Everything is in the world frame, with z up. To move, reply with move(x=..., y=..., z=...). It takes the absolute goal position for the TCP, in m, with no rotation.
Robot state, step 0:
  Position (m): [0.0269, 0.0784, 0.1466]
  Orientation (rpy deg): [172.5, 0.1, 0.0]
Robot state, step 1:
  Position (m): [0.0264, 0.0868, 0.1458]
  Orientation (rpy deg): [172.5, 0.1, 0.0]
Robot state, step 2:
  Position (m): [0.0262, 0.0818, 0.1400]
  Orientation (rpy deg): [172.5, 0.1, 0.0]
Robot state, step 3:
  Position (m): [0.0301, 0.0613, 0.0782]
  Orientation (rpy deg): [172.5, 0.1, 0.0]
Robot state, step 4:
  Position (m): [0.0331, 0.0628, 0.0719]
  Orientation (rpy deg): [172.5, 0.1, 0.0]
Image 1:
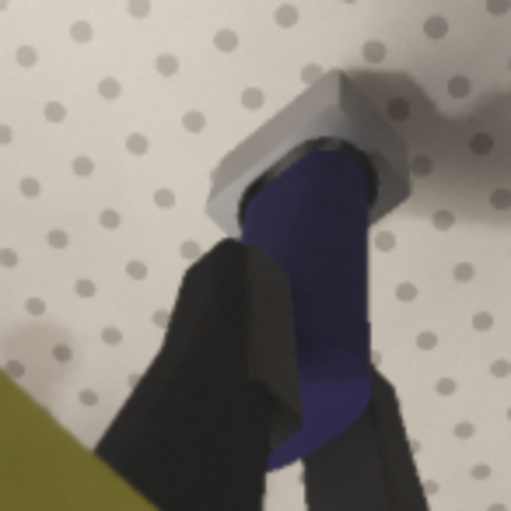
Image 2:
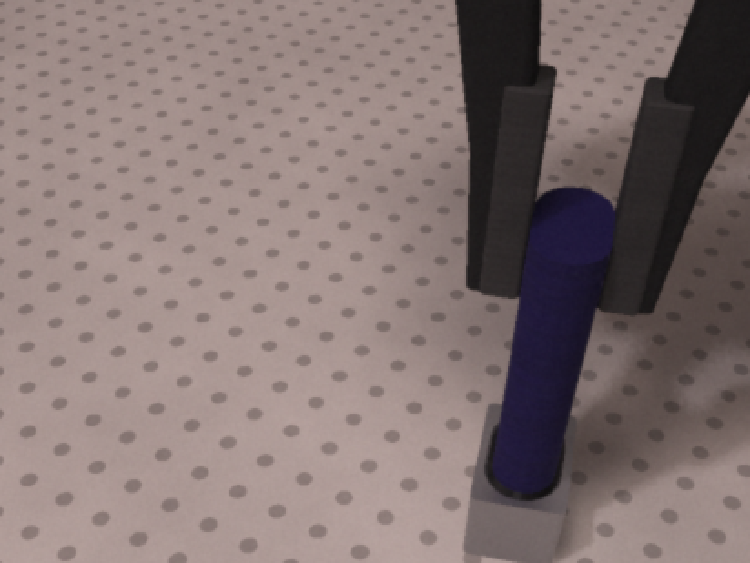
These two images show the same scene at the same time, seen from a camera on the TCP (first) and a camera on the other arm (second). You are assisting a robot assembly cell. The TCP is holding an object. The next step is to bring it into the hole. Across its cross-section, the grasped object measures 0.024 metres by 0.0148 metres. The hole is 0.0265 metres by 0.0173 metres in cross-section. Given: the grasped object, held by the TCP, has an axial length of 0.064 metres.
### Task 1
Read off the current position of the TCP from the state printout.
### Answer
[0.0331, 0.0628, 0.0719]
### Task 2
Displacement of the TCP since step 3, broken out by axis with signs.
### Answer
[0.0030, 0.0015, -0.0063]
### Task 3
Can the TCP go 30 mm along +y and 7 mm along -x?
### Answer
move(x=0.0261, y=0.0928, z=0.0719)
